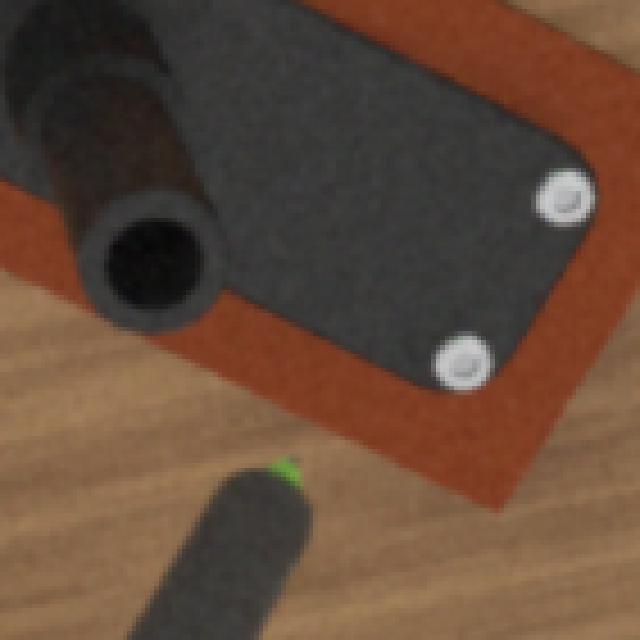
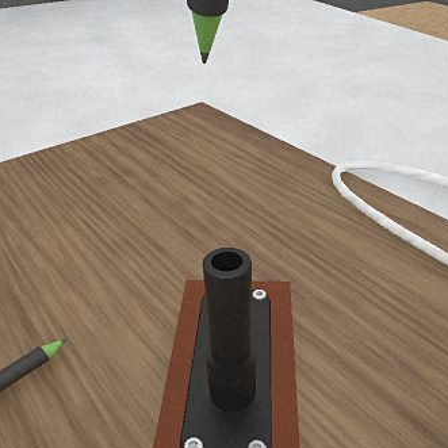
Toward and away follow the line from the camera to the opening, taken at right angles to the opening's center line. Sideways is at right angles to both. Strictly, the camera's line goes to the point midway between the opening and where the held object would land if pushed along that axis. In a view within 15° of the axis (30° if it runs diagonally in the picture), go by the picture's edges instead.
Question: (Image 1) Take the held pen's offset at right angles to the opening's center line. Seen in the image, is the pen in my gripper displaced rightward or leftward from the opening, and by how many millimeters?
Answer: Rightward, 5 mm
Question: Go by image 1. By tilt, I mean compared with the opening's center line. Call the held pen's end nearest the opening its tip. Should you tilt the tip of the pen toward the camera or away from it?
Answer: toward
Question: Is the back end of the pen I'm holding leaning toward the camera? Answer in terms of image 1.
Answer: Yes.
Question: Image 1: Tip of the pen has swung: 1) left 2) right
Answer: 2
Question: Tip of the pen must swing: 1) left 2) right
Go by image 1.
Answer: 1
